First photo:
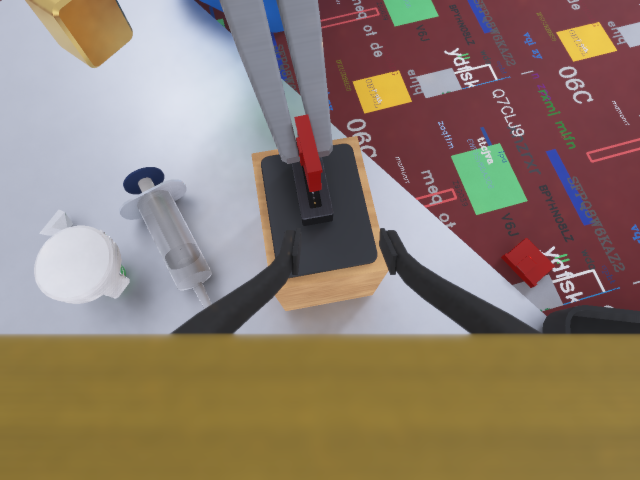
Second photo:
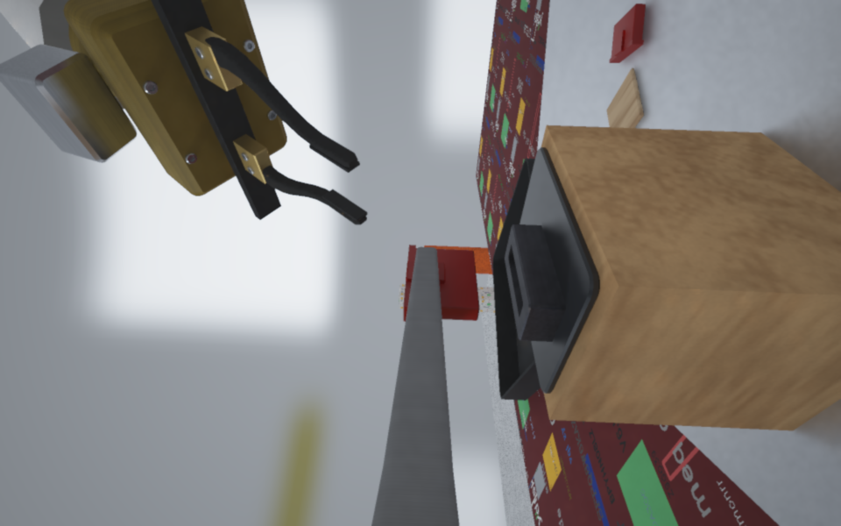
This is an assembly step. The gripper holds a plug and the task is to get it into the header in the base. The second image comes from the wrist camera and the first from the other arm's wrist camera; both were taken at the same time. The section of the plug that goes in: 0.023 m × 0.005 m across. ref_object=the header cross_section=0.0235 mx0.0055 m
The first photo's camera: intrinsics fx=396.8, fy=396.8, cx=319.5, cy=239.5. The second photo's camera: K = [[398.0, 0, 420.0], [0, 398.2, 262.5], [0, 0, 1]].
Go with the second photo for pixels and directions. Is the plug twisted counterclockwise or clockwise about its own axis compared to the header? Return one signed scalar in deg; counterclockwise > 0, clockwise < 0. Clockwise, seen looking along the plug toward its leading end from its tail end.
2

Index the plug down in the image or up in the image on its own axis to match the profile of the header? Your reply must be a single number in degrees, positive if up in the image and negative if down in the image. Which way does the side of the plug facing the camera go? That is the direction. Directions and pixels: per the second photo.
-2

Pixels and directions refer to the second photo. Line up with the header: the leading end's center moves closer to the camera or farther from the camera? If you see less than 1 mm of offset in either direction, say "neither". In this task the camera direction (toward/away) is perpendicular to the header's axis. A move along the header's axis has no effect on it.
farther

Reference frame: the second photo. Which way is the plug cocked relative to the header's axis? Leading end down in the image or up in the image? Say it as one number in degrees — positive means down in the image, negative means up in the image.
0

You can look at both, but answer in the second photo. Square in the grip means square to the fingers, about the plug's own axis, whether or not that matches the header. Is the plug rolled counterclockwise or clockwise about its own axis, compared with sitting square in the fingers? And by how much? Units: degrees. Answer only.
0°

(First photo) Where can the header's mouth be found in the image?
[311, 183]

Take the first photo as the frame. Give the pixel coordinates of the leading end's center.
[309, 167]

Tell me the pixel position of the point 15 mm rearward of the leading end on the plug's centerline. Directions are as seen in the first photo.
[308, 148]

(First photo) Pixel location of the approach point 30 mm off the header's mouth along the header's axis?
[308, 148]

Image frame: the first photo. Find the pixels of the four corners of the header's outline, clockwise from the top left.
[301, 161], [312, 159], [322, 206], [309, 208]

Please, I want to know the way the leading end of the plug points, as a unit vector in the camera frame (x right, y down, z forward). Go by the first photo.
[0.01, 0.31, 0.95]

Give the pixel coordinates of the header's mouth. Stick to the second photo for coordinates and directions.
[515, 278]

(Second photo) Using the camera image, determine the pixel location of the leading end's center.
[475, 283]

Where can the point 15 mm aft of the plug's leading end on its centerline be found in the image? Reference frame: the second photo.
[420, 281]

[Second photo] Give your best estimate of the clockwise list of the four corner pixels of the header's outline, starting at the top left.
[511, 243], [523, 304], [519, 318], [508, 257]

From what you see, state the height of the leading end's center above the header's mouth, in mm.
11.0 mm

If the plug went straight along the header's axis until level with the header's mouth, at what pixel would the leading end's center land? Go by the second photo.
[516, 284]

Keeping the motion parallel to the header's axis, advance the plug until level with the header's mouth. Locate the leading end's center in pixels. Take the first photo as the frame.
[310, 178]
